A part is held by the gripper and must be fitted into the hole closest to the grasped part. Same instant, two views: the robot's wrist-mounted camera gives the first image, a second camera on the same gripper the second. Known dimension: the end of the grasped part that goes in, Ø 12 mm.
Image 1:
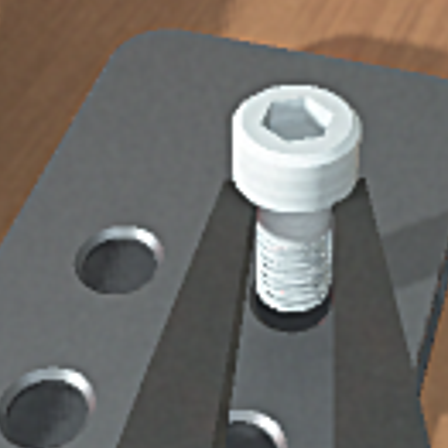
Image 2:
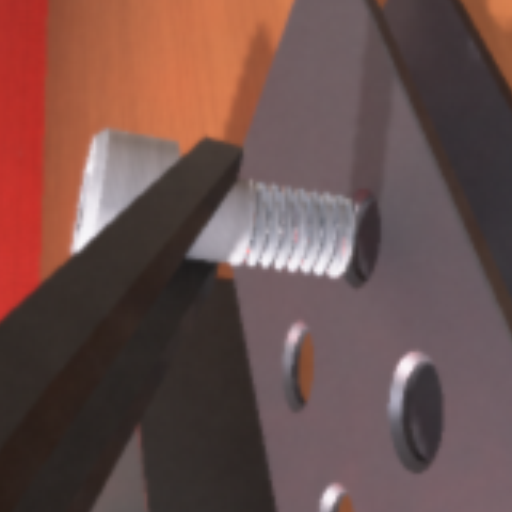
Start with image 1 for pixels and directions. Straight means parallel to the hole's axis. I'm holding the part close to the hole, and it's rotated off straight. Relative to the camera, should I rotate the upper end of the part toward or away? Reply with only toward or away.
toward

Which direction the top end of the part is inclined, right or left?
It is inclined to the right.

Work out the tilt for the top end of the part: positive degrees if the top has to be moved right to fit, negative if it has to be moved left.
-2°
